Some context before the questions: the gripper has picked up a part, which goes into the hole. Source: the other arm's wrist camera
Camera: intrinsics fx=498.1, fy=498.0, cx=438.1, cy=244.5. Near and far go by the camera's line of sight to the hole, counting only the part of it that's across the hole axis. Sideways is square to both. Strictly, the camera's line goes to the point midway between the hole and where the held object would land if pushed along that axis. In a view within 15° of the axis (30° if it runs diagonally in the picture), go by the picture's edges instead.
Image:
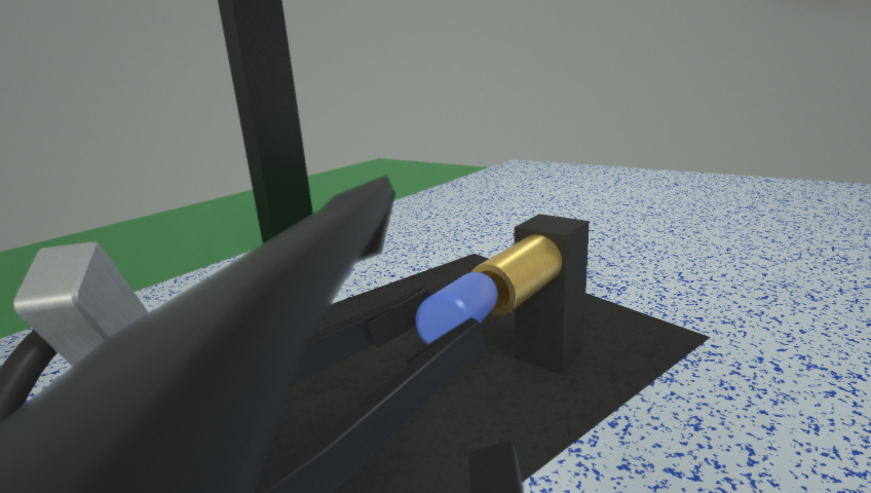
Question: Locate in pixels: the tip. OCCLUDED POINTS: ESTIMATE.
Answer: [476, 293]
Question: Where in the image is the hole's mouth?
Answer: [491, 290]
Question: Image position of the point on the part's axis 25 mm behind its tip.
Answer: [467, 301]
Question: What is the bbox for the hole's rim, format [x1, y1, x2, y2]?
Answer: [474, 270, 509, 309]
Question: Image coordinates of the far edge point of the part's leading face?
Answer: [461, 303]
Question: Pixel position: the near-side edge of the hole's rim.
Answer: [505, 281]
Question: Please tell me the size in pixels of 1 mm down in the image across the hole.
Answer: 1.7
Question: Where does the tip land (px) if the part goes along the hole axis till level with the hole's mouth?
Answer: [491, 283]
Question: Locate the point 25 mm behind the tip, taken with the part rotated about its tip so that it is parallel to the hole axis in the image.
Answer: [450, 310]
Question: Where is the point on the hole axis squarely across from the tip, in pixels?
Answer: [476, 300]
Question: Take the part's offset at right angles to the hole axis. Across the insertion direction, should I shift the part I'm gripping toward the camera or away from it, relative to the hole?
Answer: I should shift it away from the camera.
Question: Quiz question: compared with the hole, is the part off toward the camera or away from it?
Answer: Toward it
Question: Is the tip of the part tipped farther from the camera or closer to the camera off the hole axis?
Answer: Farther
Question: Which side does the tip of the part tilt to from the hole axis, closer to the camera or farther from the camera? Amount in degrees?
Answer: 27.6 degrees farther
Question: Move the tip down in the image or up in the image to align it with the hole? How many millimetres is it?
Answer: 3.5 mm down
